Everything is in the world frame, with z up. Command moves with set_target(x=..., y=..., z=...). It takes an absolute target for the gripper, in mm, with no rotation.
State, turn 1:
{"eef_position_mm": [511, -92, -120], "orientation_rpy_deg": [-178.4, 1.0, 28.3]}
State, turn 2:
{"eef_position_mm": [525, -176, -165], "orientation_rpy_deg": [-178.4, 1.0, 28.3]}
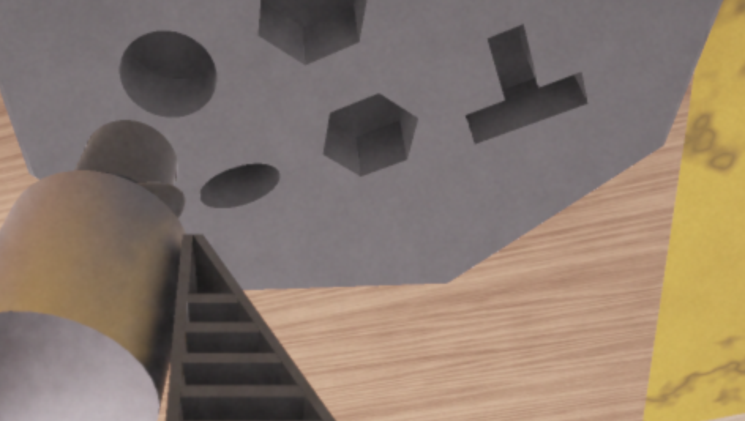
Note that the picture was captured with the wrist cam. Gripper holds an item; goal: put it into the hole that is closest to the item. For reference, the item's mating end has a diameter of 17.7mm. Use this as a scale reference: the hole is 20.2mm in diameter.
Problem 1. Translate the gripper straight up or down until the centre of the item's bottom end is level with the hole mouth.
set_target(x=525, y=-176, z=-189)

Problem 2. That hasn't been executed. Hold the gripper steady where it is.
set_target(x=525, y=-176, z=-165)
